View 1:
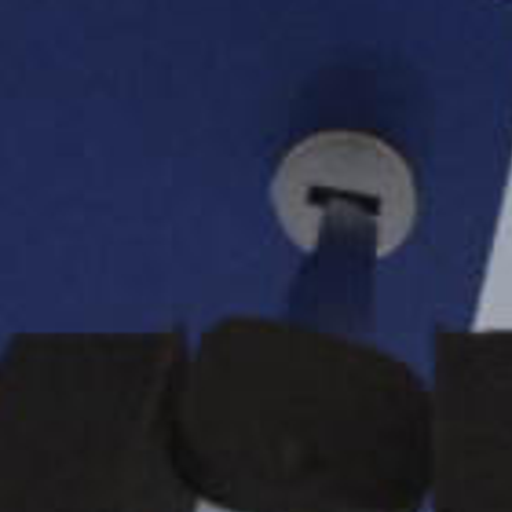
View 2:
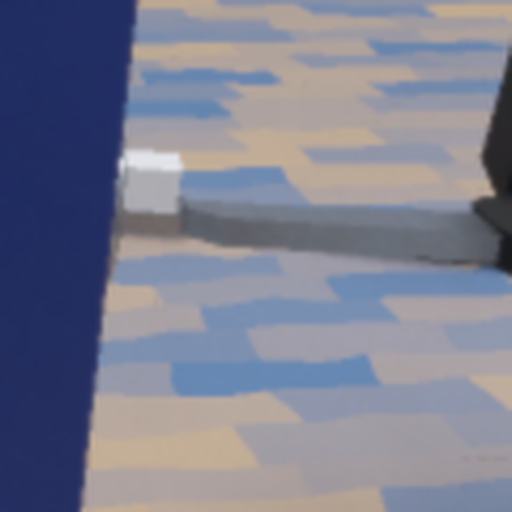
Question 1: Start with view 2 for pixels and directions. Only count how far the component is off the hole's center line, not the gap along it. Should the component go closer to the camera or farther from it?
Closer
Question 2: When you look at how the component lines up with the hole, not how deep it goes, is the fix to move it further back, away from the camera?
No
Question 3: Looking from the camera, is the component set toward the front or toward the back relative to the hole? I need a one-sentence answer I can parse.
It is set toward the back.
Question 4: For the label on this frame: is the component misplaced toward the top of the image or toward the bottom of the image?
Bottom
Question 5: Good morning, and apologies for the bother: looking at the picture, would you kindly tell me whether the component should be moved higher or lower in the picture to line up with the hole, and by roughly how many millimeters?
Higher, by 2.0 mm
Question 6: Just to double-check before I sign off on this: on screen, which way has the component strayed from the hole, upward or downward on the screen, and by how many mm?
Downward, 2.0 mm
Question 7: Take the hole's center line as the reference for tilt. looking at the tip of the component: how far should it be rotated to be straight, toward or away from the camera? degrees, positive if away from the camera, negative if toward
-2.3°
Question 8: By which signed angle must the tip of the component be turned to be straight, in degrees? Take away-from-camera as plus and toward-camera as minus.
-2.3°
